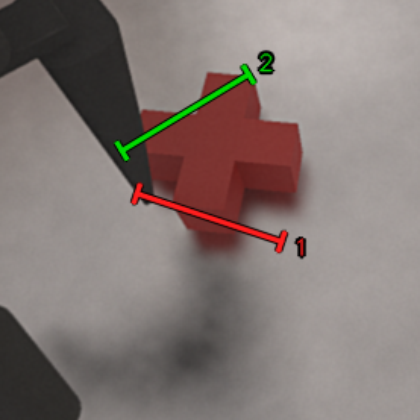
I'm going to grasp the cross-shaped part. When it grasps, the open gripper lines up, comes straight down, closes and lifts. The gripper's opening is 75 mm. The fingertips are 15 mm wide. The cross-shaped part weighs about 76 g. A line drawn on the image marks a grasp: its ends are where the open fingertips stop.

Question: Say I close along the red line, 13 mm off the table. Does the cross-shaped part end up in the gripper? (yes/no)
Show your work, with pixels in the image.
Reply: Open fingertips: [136, 193] and [281, 241]
Way in: clear.
The fingers overlap it by 15 mm from their tips.
Width at the pads: 25 mm
Once gripped, the pads press on it about 5° from head-on.
Weight: about 76 g
Center of mass: [220, 151], 34 mm horizontally from the middle of where it's gripped
The pads can hold that.
Answer: yes
